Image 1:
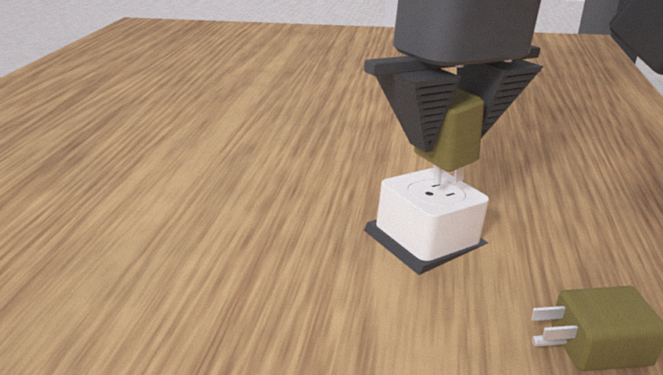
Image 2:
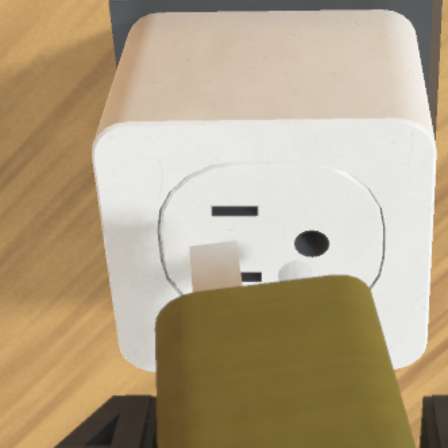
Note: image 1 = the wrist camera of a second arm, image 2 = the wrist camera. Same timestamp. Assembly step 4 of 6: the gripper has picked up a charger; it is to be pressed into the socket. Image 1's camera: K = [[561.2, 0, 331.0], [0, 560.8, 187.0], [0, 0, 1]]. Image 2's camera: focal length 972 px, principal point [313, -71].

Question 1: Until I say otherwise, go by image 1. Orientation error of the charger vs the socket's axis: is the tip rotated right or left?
Right
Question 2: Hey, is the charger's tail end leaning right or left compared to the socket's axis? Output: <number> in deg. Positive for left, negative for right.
6
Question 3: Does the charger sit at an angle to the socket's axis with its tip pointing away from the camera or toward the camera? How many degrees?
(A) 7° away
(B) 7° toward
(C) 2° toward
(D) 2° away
A
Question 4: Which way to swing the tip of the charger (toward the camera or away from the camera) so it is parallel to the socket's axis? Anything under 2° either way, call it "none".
Toward
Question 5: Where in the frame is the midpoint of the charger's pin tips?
[444, 179]
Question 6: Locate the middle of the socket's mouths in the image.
[436, 191]
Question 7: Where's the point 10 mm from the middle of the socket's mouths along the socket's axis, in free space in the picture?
[439, 176]
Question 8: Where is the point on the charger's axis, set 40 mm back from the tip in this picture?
[447, 117]
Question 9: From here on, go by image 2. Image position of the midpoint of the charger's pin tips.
[252, 276]
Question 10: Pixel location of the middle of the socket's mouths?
[271, 244]
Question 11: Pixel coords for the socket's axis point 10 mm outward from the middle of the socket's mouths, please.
[269, 297]
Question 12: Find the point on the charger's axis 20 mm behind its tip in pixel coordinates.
[270, 400]
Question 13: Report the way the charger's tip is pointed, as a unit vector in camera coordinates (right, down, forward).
[-0.16, -0.43, 0.89]
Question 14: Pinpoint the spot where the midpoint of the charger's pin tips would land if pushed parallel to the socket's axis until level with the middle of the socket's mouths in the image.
[255, 231]
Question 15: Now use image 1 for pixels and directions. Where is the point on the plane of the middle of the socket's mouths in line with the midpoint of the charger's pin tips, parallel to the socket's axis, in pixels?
[442, 192]
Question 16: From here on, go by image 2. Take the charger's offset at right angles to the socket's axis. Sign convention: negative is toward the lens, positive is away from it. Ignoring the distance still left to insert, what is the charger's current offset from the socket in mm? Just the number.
-2
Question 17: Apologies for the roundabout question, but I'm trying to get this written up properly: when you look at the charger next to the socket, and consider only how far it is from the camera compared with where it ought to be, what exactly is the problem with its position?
It's too close to the camera
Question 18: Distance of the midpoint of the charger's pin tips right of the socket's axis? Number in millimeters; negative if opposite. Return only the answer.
-2
